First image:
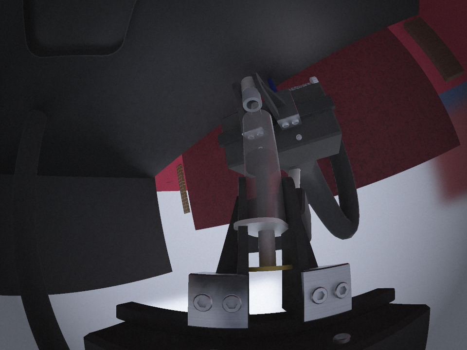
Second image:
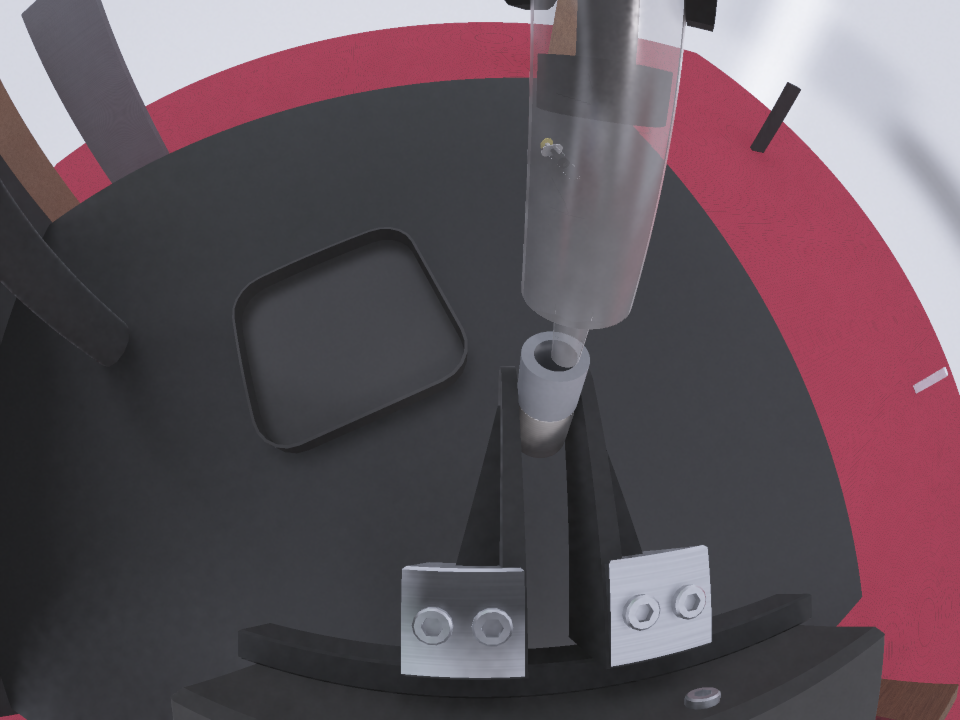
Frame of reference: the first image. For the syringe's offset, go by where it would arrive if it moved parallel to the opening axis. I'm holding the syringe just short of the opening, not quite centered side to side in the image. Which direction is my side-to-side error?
Rightward.
